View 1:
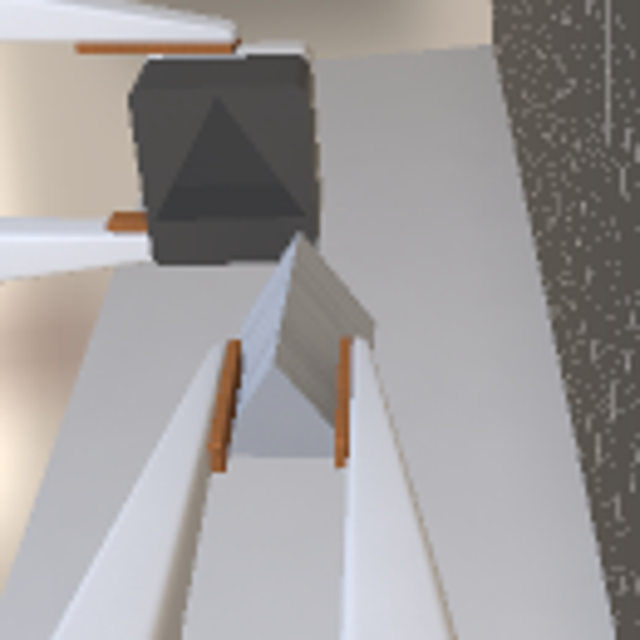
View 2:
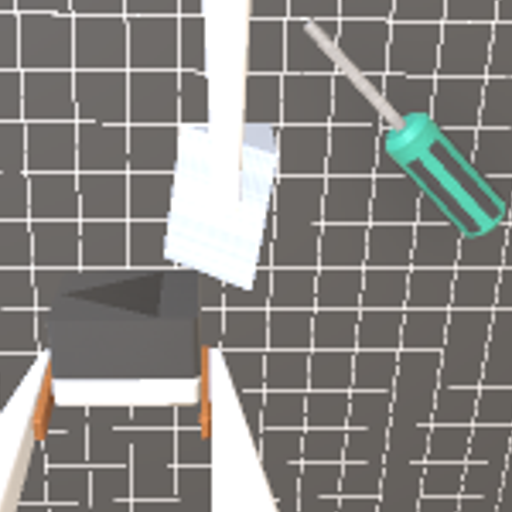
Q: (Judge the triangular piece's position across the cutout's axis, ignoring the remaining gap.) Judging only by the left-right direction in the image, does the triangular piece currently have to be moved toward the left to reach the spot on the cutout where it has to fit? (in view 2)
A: Yes
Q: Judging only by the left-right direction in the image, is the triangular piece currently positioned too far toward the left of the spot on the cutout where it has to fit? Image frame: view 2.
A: No
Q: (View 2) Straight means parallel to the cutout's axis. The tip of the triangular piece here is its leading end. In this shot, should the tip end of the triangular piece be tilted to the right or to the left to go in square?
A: It should be tilted to the right.
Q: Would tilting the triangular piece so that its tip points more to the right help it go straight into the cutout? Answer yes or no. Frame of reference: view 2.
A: yes
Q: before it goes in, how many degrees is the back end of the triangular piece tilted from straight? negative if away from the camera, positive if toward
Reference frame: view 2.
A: +5°
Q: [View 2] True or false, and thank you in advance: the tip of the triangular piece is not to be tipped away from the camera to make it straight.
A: True
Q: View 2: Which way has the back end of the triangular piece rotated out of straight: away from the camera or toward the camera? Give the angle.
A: Toward the camera, 5°
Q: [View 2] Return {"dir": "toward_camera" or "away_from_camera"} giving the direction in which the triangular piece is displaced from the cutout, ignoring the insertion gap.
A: {"dir": "away_from_camera"}
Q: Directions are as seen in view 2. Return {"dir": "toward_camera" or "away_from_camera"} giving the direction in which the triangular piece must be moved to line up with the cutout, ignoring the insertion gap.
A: {"dir": "toward_camera"}
